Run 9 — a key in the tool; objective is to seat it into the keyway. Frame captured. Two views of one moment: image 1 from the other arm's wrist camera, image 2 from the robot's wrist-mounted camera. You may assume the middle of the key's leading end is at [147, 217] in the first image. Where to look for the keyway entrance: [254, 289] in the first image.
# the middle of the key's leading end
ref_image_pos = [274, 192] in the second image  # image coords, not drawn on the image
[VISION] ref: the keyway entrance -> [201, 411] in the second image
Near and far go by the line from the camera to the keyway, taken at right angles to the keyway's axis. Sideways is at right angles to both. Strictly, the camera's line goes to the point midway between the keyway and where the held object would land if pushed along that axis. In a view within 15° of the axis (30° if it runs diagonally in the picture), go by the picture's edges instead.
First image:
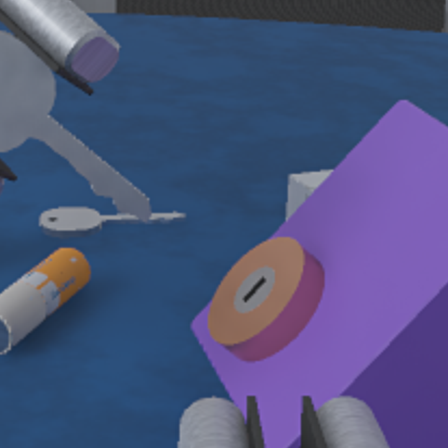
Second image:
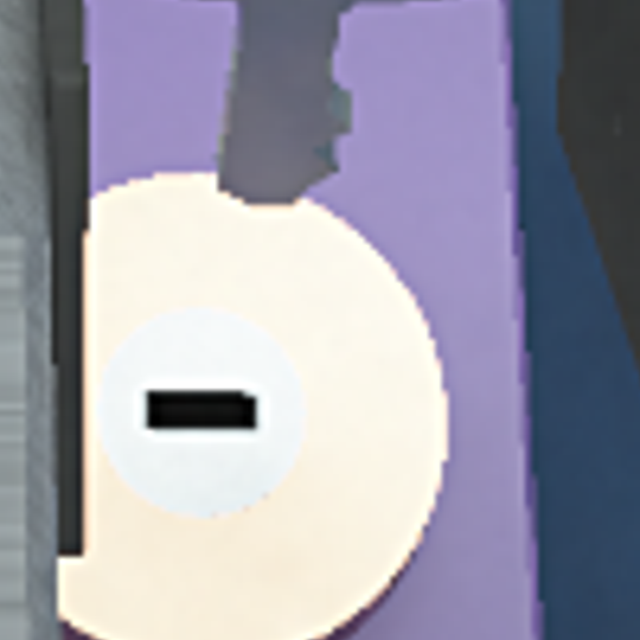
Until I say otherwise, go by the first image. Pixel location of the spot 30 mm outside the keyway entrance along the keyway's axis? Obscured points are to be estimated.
[161, 211]

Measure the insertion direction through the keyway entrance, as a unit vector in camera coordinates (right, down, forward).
[0.69, 0.55, 0.47]

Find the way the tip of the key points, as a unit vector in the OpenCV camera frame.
[0.69, 0.55, 0.47]

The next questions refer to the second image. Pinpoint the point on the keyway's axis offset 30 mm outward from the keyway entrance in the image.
[226, 260]

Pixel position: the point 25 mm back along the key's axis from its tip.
[307, 24]

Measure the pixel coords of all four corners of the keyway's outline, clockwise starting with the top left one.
[142, 390], [259, 392], [259, 432], [142, 430]

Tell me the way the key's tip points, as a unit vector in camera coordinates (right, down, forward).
[0.00, 0.50, 0.87]

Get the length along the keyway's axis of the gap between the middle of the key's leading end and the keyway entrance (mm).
32.7 mm

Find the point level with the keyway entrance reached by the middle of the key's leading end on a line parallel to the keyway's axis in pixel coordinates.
[241, 363]

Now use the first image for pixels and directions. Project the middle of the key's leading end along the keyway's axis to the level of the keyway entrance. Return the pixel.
[251, 302]

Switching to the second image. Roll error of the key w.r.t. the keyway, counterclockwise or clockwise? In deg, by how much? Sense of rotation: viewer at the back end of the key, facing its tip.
Counterclockwise, 1°

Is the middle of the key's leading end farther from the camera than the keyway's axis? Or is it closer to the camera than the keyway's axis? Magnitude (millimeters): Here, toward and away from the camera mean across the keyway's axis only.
Farther, 3.3 mm

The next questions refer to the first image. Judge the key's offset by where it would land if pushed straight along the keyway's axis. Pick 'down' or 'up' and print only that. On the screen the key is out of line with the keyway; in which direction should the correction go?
up

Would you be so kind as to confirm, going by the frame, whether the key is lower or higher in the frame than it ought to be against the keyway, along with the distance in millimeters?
Lower, 2.8 mm
